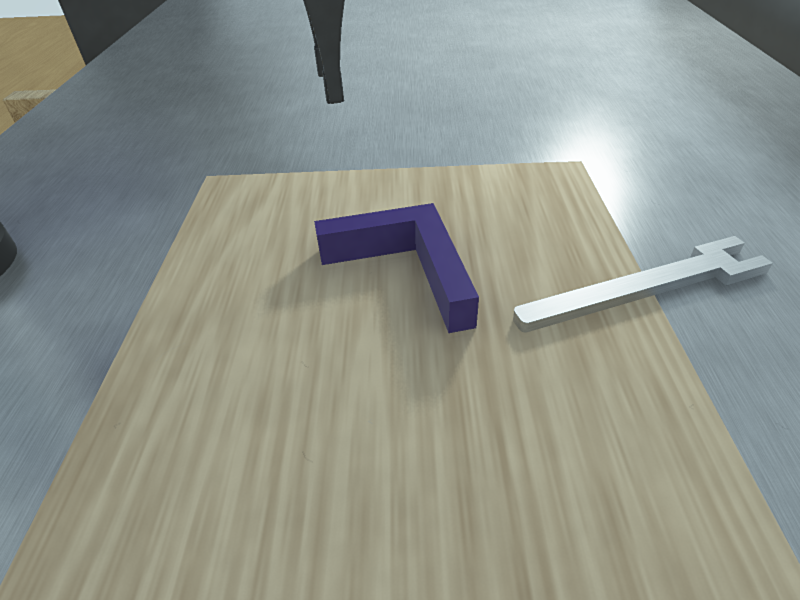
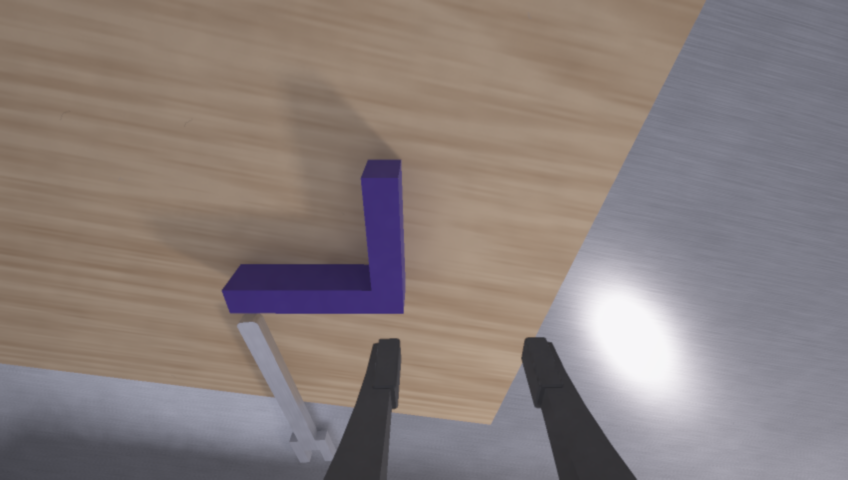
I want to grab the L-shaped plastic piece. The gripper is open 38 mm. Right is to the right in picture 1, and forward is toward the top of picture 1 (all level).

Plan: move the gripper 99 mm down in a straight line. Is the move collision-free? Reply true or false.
false
